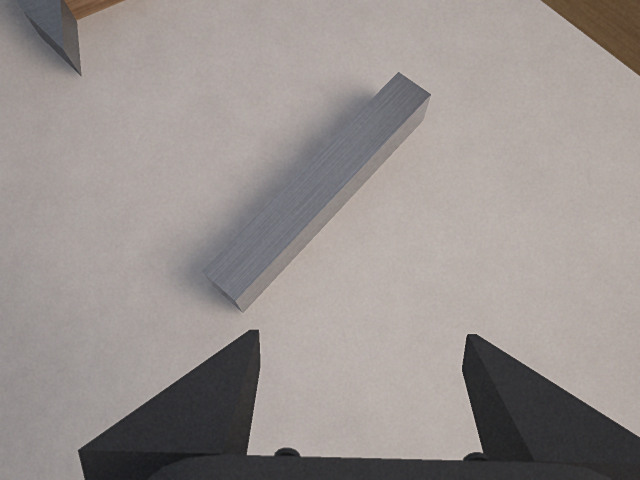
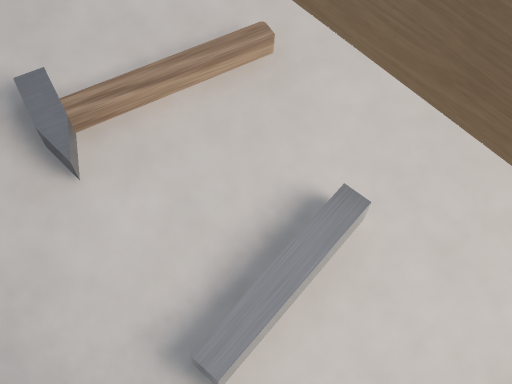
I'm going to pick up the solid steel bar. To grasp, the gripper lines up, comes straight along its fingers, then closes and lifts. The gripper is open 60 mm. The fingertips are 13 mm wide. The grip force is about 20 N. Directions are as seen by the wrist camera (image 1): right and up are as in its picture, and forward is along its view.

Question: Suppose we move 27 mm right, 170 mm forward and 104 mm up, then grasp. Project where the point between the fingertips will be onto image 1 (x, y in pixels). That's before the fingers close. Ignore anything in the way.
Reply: [385, 121]

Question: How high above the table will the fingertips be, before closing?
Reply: 20 mm

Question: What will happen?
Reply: A finger hits the solid steel bar on the way in.

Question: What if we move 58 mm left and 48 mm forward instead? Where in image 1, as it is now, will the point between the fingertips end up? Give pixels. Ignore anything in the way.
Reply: [199, 323]

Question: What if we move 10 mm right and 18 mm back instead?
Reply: [404, 362]

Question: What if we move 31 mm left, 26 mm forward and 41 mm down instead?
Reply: [264, 454]

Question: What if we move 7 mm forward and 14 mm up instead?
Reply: [359, 298]

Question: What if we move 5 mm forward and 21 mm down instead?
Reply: [360, 413]

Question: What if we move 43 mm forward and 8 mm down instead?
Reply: [352, 348]

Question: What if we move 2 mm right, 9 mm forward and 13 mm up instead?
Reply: [365, 300]

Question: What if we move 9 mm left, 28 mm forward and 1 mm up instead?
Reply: [328, 329]
